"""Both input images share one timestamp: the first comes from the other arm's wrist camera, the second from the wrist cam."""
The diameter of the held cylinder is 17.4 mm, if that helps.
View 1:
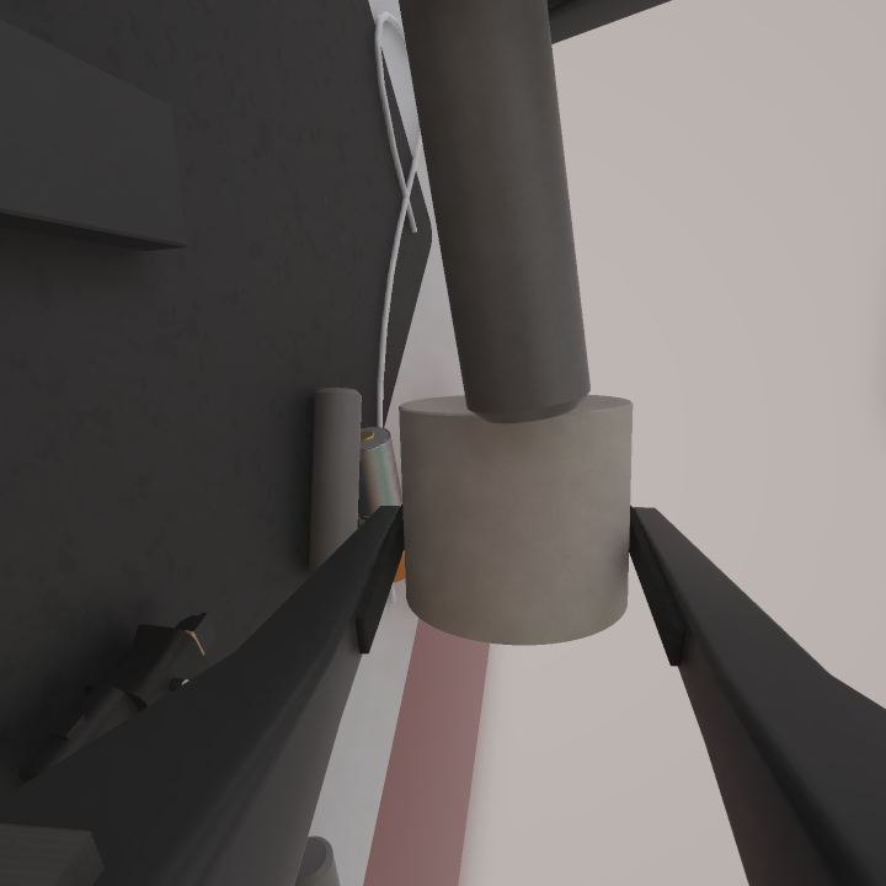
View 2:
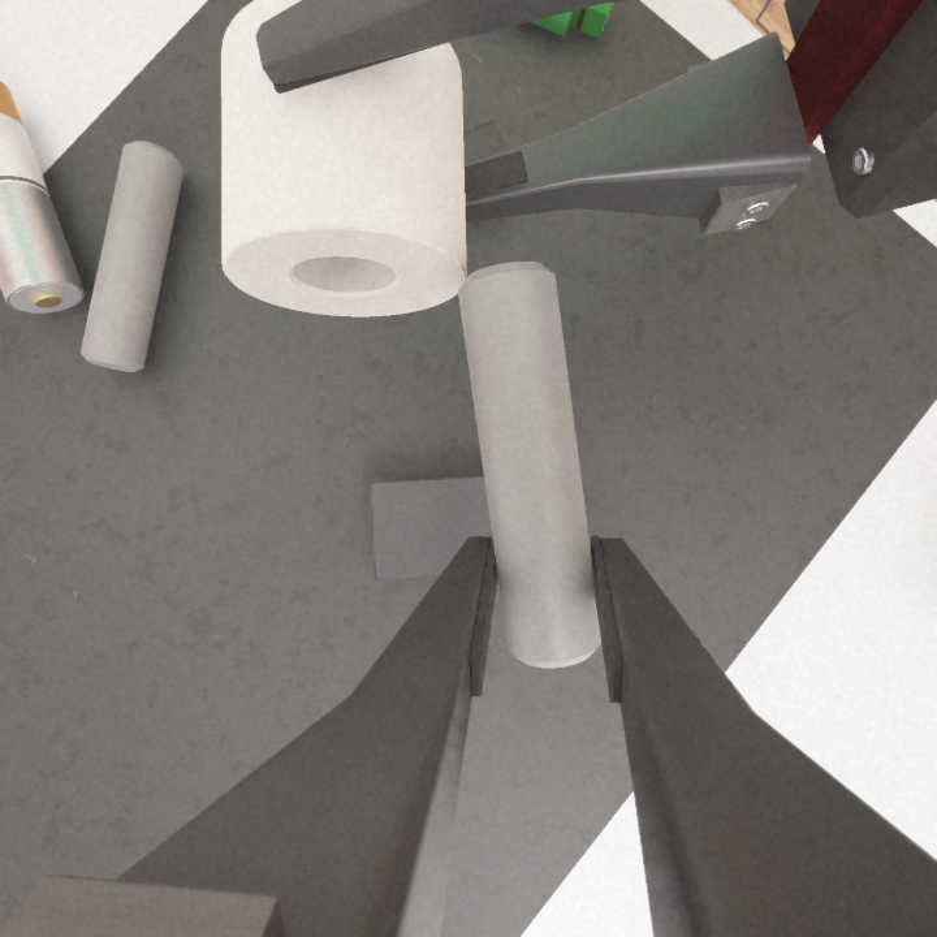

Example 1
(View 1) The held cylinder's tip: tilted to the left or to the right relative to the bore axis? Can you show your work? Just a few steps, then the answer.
Tip at x=529, y=410
30 mm back along its center line: x=497, y=185
If it were straight, that would be at x=529, y=187
The difference has a component of 30.9 px to the left
At about 7.69 px/mm, that's 30.9 / 7.69 = 4.0 mm
Its rear end leans asin(4.0 / 30) = 8° that way, so its tip points to the right
Final answer: Right
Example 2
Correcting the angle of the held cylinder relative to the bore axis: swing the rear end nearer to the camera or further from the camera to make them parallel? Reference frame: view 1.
Further
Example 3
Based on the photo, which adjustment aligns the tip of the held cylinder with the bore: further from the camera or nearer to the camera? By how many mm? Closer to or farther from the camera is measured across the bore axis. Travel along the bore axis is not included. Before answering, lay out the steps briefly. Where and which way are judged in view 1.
View 1: tip at x=529, y=410, bore at x=519, y=401
View 2: tip at x=504, y=272, bore at x=345, y=278
Let g be the gap along the axis, d the offset away from view 1's camera, and s the offset to the right in view 1
s ≈ 1.6 mm
In view 1 it looks -1.3 mm out along the axis: 1.0 g + 0.09 d = -1.3
In view 2 it looks 27.7 mm across the axis (right is positive): -0.96 d - 0.29 s = 27.7
Solving: g = 1.3 mm, d = -29.3 mm
Final answer: Further, 29.3 mm
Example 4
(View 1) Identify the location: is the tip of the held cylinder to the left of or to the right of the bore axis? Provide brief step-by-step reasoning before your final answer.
Tip at x=529, y=410, bore at x=519, y=401
Gap along the axis ≈ 1.3 mm
Pushed straight in, it lands at x=529, y=419
Its miss has a component of 9.4 px to the right
Scale that way ≈ 6.02 px/mm
Offset = 9.4 / 6.02 = 1.6 mm
Final answer: Right
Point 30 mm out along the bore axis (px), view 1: x=519, y=239
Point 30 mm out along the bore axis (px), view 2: x=347, y=440
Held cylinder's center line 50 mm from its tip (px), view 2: x=541, y=548
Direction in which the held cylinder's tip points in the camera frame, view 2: [-0.14, -0.99, -0.07]
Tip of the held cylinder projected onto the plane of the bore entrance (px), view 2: x=504, y=265
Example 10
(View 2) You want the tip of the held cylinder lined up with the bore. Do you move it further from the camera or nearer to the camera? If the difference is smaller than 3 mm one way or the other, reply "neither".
Further
